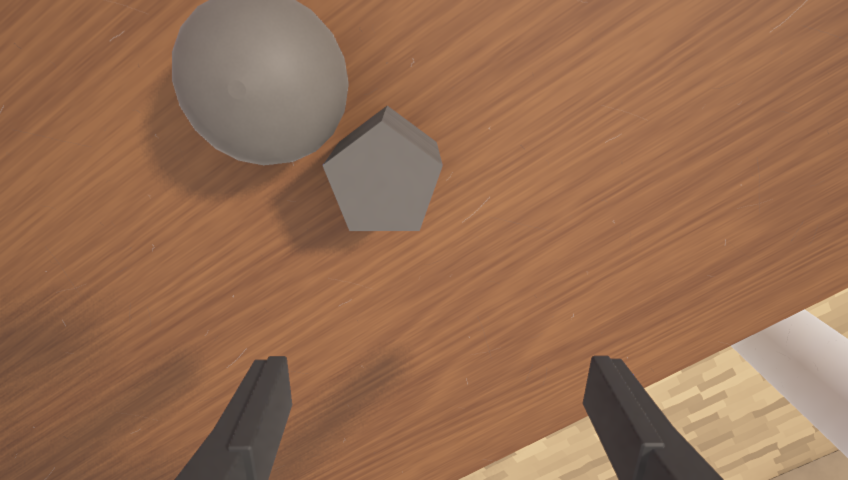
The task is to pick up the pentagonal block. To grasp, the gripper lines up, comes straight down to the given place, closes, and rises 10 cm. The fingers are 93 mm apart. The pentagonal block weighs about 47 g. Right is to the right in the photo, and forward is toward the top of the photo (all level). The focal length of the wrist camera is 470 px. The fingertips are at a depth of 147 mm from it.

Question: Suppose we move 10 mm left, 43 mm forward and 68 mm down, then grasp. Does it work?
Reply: Yes

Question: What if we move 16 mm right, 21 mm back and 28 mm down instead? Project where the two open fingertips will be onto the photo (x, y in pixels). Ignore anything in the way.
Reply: (356, 374) and (595, 373)

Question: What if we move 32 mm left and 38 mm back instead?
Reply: (208, 473) and (480, 470)

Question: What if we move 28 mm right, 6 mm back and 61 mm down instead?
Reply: (388, 297) and (598, 297)

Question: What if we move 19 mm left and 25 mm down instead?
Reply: (252, 334) and (510, 334)
